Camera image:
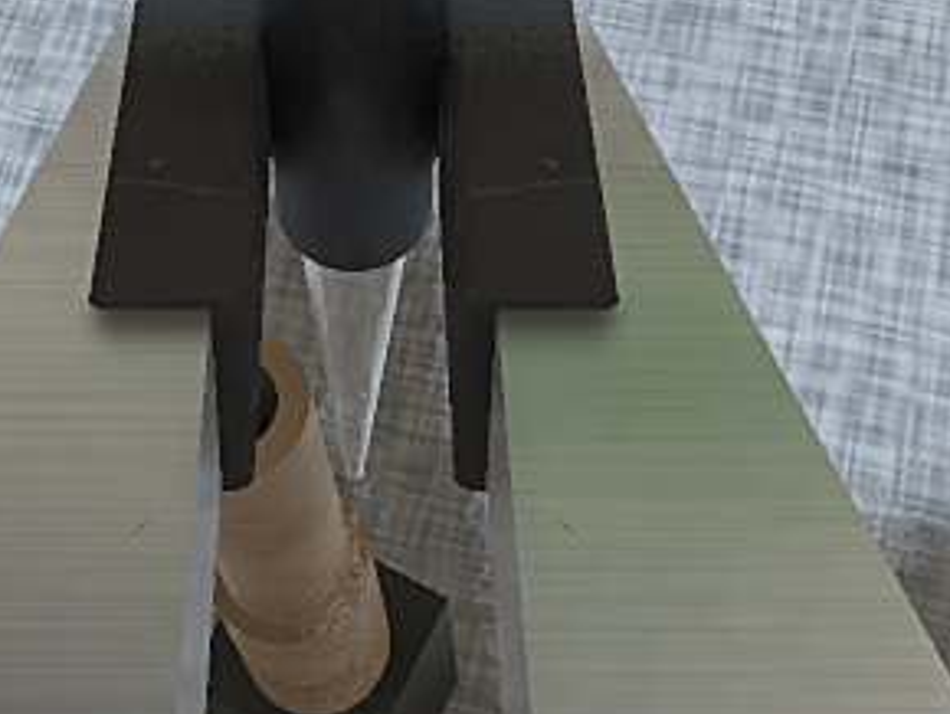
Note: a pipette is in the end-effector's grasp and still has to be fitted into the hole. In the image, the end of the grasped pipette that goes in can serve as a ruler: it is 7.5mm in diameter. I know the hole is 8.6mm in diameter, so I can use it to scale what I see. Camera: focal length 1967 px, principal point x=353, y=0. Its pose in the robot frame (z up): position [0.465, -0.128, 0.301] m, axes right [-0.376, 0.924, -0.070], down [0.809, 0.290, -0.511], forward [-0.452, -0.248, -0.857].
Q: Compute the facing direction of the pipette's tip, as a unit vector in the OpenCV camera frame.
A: [0.00, 0.54, 0.84]

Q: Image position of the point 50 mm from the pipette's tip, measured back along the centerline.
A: x=353, y=206

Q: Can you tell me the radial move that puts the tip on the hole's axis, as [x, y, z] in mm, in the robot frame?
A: [-1.9, -12.5, 0.0]

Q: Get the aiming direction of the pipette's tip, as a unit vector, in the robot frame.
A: [0.05, -0.05, -1.00]

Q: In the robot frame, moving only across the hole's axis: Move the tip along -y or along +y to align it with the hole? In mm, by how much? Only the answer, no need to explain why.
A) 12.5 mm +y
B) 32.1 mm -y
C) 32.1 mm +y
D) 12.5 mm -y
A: D

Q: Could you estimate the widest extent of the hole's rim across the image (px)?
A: 100 px

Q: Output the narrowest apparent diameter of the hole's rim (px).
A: 93 px

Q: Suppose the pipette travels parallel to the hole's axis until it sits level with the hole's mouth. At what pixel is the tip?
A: x=353, y=472

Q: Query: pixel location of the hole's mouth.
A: x=228, y=401

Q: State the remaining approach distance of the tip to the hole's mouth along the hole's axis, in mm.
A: 0.2 mm

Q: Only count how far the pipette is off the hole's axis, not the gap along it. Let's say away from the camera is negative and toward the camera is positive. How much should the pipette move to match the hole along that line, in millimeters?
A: -9.4 mm

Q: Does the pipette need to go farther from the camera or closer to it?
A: Farther from the camera, by 9.4 mm.

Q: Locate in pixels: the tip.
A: x=353, y=471

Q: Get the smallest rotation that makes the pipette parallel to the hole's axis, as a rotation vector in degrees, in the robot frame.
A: [3, 3, 0]

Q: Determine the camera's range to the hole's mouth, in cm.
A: 17.4 cm

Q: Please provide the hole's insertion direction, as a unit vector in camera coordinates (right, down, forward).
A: [0.07, 0.51, 0.86]
